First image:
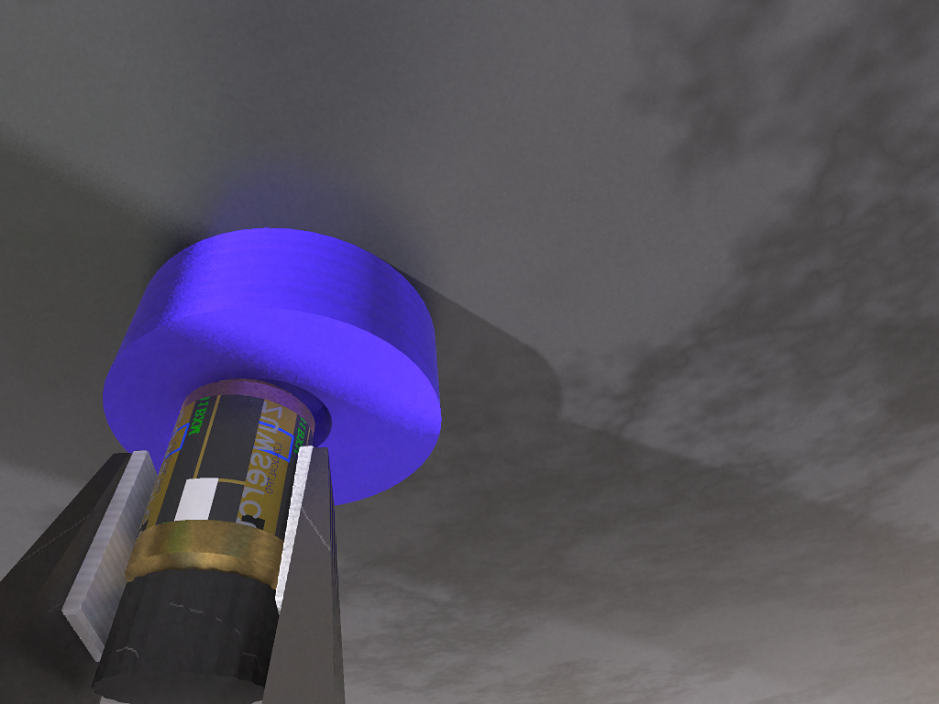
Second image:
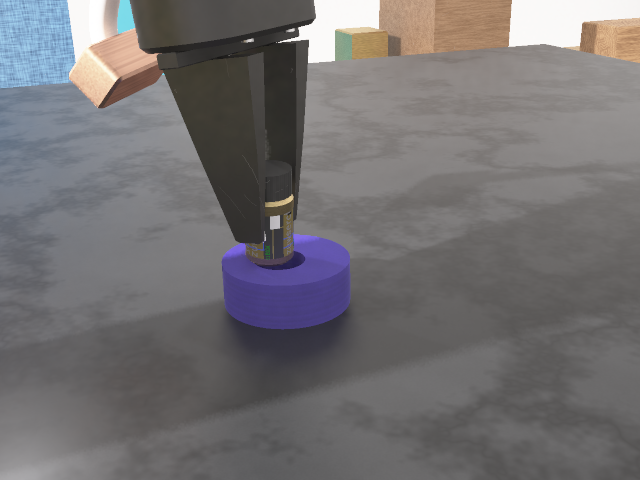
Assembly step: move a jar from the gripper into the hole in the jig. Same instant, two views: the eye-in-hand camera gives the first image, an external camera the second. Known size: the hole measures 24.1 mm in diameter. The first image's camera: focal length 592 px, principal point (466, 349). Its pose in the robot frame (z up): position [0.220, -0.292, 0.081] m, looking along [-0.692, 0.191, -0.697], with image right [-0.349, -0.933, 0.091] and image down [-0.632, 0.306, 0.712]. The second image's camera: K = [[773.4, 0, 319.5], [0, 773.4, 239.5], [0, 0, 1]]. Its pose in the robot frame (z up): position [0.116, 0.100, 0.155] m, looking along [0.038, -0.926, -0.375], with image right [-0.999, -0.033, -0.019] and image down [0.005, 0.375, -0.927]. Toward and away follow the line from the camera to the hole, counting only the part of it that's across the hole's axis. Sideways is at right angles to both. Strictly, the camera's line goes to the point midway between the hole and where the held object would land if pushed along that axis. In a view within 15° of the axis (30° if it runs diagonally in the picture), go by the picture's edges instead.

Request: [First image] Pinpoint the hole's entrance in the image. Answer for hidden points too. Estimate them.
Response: (266, 421)

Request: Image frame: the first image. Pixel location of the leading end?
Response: (252, 410)

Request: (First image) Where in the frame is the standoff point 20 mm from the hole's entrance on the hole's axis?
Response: (248, 519)

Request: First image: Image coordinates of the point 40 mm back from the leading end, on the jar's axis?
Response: (192, 652)

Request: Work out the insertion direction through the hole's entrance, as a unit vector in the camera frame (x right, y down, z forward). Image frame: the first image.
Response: [-0.09, -0.71, 0.70]

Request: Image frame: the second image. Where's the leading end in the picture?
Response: (269, 257)

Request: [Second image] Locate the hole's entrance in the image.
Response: (279, 259)

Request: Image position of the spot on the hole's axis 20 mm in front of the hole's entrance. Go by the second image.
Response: (278, 219)

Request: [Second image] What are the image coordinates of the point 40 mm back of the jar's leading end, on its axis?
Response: (268, 177)

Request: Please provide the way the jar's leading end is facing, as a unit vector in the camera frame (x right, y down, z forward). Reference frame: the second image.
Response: [-0.01, 0.90, 0.44]

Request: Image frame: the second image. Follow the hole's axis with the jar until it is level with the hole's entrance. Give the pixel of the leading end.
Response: (269, 259)

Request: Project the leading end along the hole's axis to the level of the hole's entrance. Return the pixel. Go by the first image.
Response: (253, 406)

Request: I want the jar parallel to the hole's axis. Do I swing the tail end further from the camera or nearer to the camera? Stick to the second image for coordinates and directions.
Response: Further

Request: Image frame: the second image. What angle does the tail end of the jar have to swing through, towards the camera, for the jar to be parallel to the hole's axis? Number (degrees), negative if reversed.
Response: -4

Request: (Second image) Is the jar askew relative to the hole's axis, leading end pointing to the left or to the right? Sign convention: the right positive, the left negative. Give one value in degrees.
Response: -1

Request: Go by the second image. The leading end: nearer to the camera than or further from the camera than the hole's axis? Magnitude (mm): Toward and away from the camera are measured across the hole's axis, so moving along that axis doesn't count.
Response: Further, 1 mm

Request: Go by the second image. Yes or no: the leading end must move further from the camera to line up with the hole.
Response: No
